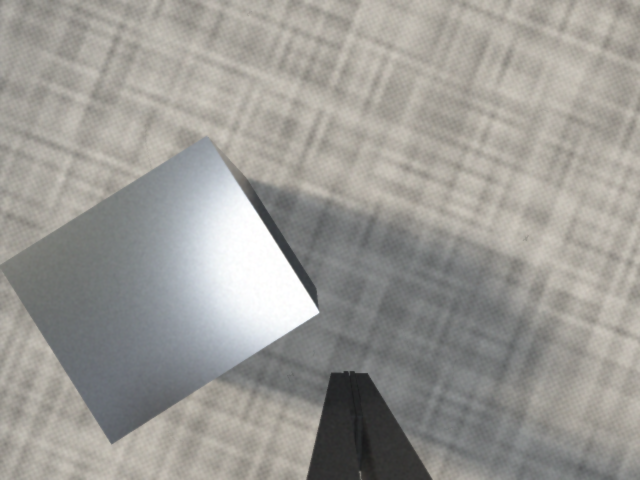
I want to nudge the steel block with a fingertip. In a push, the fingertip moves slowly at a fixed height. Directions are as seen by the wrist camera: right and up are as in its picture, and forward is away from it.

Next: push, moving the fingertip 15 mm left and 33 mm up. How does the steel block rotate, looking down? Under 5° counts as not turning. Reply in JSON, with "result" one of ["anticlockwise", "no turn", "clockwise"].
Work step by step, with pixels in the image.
The push goes from (348, 394) to (290, 266).
In the image, it goes mostly up.
The center of mass is at (194, 279). Projected to the push's height, it's at (209, 275).
The push's line passes right of the center of mass.
Pushing up, right of the center of mass, turns it counterclockwise.
Answer: {"result": "anticlockwise"}
